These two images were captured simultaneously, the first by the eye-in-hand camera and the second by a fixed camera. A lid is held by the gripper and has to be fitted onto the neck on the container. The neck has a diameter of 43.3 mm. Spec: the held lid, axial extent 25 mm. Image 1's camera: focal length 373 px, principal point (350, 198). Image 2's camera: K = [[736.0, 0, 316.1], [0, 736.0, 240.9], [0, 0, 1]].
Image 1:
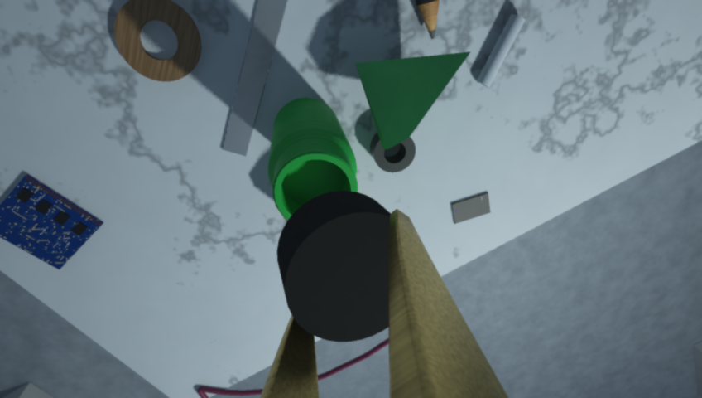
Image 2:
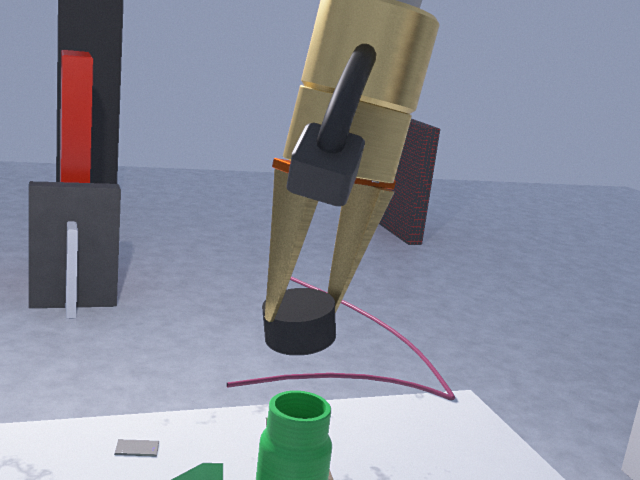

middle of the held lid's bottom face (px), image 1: (338, 249)
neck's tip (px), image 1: (316, 192)
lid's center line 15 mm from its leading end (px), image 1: (349, 266)
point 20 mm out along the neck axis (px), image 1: (319, 211)
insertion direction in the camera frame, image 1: [-0.15, -0.44, 0.89]
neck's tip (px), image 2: (300, 405)
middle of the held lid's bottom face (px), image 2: (300, 336)
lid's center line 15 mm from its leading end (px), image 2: (299, 317)
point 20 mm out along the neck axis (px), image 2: (303, 379)
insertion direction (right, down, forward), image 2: [-0.11, 0.95, 0.28]
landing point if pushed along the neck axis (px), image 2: (293, 402)
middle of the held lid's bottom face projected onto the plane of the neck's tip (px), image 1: (327, 195)

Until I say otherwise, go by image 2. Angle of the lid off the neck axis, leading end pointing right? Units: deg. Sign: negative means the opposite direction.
+9

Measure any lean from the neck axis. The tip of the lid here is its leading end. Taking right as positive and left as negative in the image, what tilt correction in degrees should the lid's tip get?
-9°

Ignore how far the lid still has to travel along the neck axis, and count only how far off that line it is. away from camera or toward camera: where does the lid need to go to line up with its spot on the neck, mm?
toward camera, 2.5 mm

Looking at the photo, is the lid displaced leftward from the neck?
Yes

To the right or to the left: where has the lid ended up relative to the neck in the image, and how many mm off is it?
To the left, 5.3 mm

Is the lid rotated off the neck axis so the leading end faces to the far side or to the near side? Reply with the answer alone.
far side
